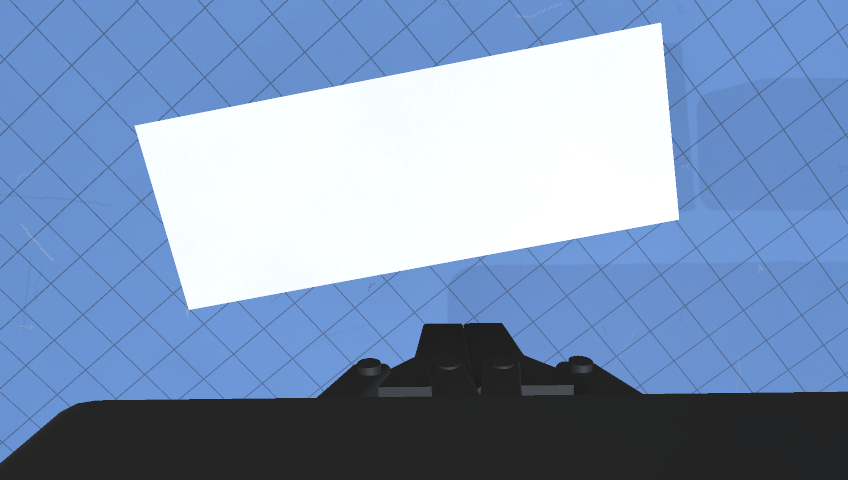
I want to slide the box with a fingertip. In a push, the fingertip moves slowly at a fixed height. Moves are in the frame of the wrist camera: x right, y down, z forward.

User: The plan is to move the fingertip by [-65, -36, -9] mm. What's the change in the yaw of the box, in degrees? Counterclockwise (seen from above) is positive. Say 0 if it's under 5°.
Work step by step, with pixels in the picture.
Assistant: The push goes from [463, 357] to [182, 209].
In the picture, it goes mostly left.
The center of mass is at [413, 167].
The push's line passes below the center of mass.
Pushing left, below the center of mass, turns it clockwise.
Answer: -24

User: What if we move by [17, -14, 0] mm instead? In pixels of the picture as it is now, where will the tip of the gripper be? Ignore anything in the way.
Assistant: [533, 301]

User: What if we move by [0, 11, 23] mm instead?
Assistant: [457, 379]

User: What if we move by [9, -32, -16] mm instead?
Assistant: [511, 223]

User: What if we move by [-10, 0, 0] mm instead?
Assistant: [422, 357]
